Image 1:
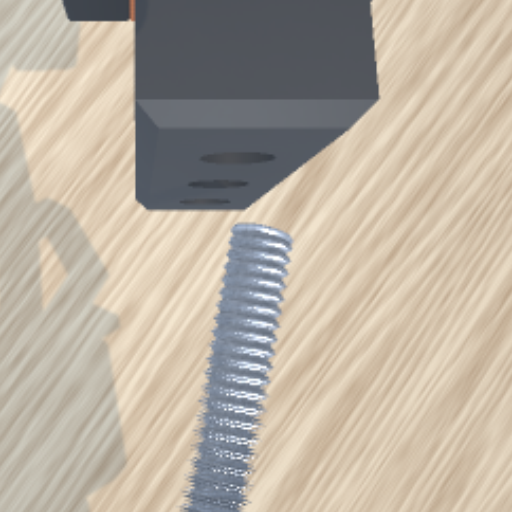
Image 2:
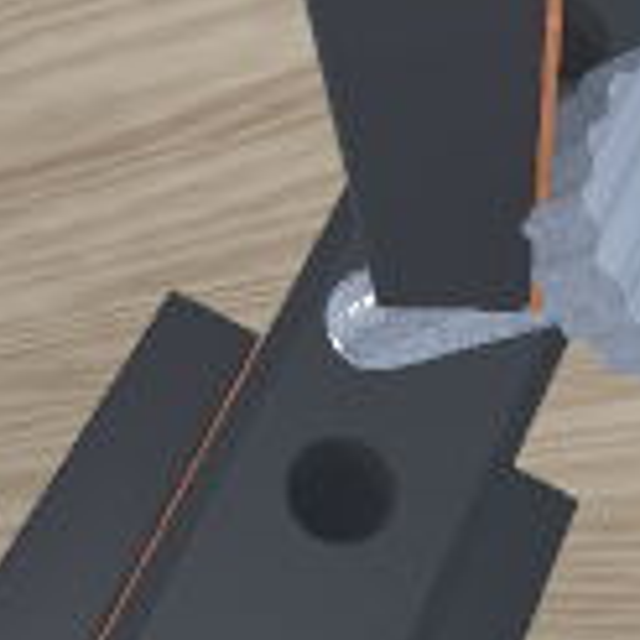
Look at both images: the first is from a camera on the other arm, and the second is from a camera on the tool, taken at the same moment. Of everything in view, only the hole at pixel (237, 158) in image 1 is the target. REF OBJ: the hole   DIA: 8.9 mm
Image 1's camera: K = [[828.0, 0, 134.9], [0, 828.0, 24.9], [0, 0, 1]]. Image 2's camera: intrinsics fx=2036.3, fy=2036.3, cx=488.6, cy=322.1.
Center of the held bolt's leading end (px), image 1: [262, 232]
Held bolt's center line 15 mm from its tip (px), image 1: [240, 357]
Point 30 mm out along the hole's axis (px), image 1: [248, 445]
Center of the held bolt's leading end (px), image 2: [371, 320]
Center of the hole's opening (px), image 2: [341, 490]
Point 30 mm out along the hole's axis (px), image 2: [437, 355]
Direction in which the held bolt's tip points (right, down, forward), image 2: [-0.41, 0.12, 0.90]
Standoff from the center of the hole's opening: 8 mm
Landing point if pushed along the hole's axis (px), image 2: [350, 355]
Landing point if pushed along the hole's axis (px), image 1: [259, 171]
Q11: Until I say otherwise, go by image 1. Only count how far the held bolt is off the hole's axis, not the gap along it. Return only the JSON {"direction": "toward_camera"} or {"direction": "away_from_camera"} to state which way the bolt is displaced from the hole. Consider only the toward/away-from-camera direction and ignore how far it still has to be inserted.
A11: {"direction": "away_from_camera"}
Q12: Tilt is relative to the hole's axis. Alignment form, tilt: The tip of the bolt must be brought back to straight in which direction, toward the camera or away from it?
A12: The tip must be brought back 11° toward the camera.
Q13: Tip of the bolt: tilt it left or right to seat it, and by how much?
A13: Left by 12°
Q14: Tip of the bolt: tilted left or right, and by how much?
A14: Right by 12°
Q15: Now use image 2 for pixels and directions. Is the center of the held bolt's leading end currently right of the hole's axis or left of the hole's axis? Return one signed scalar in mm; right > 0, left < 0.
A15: 0
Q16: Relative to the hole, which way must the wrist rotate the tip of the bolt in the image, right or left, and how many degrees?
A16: Right, 9 degrees
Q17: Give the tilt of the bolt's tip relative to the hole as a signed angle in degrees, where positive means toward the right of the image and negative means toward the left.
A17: -9°
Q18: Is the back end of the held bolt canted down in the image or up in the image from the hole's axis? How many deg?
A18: 13° down
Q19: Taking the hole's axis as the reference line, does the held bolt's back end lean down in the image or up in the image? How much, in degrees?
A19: 13° down
